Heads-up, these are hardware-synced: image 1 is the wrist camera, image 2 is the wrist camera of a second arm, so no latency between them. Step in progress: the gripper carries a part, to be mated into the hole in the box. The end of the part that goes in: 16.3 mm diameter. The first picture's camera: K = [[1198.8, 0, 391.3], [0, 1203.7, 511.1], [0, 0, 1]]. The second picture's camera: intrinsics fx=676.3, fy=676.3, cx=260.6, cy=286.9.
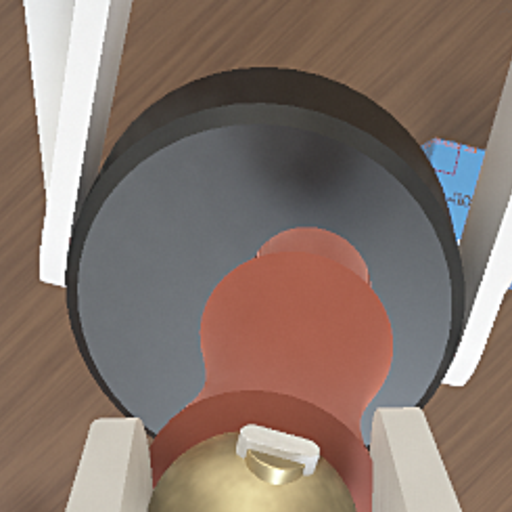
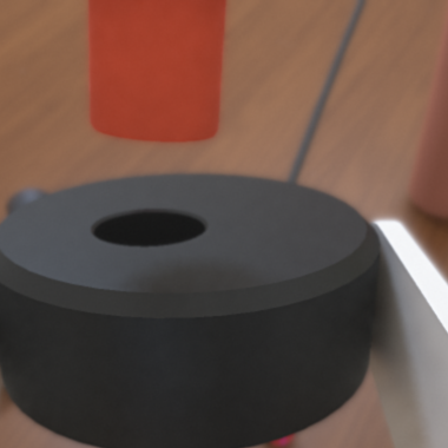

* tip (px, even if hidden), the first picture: (310, 284)
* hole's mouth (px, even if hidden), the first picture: (307, 301)
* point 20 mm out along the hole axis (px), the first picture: (305, 362)
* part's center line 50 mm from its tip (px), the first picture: (264, 485)
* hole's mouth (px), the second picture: (150, 226)
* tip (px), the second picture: (155, 130)
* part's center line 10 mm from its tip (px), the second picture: (157, 47)
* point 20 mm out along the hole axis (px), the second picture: (142, 88)
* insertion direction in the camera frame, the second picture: [-0.01, 0.91, 0.41]
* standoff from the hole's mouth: 16.1 mm
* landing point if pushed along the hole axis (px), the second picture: (160, 248)
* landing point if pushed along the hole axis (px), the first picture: (311, 239)
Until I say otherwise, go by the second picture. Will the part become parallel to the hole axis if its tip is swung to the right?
yes
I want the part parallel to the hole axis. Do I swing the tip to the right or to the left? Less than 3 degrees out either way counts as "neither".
right
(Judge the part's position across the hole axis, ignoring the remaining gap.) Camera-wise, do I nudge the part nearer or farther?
farther
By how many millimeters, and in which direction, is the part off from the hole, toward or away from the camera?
9.6 mm toward the camera
